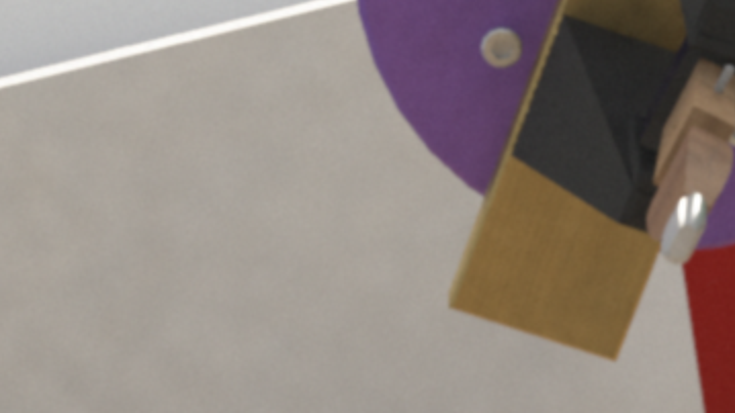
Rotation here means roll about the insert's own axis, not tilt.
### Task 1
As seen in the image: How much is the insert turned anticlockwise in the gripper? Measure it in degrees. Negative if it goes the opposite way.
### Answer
-6.3

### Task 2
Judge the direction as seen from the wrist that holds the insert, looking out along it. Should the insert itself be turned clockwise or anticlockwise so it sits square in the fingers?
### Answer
clockwise

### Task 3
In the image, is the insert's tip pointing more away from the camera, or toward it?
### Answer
toward
